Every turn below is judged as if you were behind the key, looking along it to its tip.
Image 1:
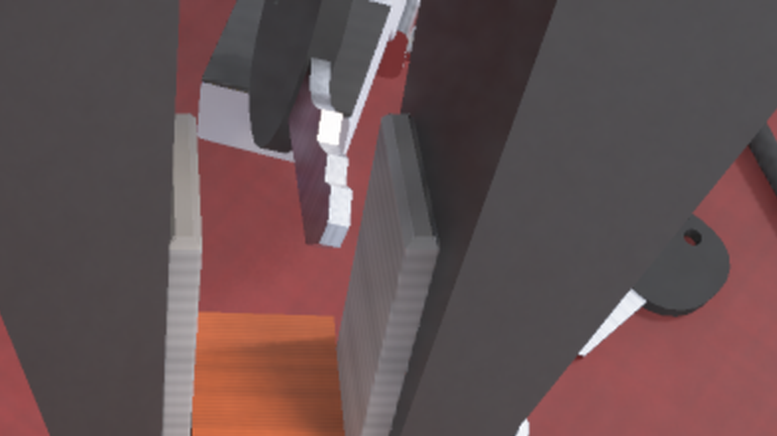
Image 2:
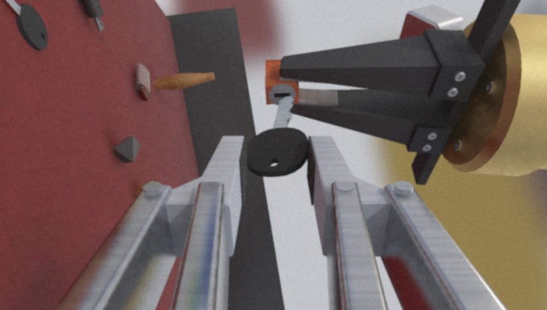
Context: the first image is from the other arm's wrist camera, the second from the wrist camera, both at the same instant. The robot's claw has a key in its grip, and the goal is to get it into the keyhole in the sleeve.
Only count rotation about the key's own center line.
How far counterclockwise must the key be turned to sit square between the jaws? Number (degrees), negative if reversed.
-12

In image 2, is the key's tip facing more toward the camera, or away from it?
away

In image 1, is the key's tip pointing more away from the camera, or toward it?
toward
